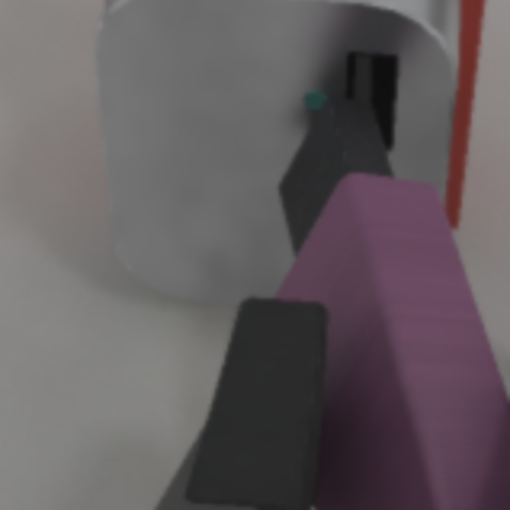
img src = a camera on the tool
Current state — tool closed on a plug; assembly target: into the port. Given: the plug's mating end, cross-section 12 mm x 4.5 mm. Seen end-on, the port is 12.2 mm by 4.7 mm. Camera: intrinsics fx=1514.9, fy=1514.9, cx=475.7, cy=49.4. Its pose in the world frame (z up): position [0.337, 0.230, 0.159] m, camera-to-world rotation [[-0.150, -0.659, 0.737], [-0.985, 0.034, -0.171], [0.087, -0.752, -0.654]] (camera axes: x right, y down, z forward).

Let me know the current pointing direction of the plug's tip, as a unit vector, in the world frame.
[0.99, 0.12, 0.02]

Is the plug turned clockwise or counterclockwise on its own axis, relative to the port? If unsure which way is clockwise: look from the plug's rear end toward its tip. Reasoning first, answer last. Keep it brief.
Across its tip, its midline runs from (300, 141) to (345, 148)
Matched to the port, that would run from (298, 148) to (347, 141)
So it's rolled about 22° clockwise
=> Clockwise

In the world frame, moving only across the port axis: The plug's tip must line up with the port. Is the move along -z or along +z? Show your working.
Move right ≈ 3.8 mm, along [-0.17, -0.98, -0.06]
Move to the far side ≈ -2.9 mm, along [0.01, 0.06, -1.00]
z: 3.8 × -0.06 + -2.9 × -1.0 = 2.7 mm
=> +z

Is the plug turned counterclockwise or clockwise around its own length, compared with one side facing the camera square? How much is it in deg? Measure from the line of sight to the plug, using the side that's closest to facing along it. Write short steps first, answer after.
Across its tip, its midline runs from (300, 141) to (345, 148)
Square to the camera, that would run from (299, 151) to (347, 138)
So it's rolled about 34° clockwise
=> 34° clockwise

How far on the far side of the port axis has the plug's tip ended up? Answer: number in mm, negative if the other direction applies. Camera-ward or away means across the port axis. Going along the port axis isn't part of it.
2.9

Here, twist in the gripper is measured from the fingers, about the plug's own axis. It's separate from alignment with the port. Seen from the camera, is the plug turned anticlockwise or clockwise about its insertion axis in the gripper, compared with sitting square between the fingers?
Clockwise

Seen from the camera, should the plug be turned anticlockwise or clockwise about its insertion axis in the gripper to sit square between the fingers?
Anticlockwise

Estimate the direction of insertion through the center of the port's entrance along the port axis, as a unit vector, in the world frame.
[0.98, -0.17, 0.00]

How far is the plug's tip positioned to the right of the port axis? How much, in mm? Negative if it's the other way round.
-3.8

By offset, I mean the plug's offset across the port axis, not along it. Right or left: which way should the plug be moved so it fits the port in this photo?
right
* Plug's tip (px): (323, 144)
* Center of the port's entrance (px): (370, 103)
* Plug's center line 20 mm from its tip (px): (371, 318)
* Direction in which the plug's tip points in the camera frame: [-0.27, -0.66, 0.70]
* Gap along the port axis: 3.1 mm
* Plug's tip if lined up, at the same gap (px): (368, 126)
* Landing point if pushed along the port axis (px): (326, 121)
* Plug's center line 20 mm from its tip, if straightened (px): (298, 318)
